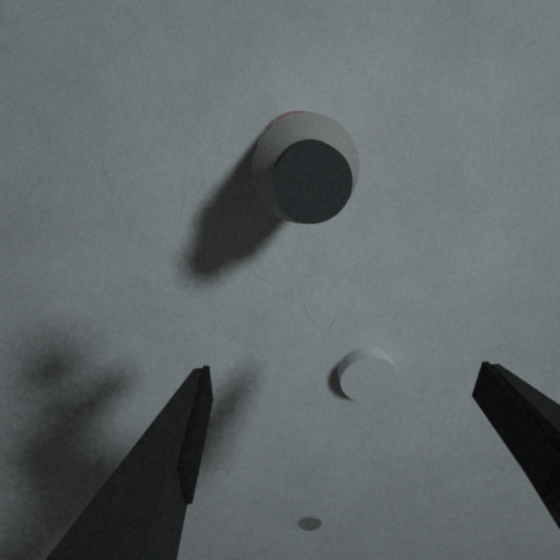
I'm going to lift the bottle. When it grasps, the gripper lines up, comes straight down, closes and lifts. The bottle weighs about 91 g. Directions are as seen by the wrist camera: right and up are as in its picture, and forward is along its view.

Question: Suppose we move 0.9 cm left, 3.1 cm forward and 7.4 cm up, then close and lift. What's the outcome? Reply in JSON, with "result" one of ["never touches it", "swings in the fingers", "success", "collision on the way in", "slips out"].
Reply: {"result": "success"}

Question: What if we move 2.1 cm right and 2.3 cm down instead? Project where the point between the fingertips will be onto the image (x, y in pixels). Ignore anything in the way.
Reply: (410, 452)

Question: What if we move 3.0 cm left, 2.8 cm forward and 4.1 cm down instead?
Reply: (257, 463)

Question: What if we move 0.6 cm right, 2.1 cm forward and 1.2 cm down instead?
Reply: (351, 396)

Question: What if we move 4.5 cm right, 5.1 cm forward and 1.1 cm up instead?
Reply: (422, 325)
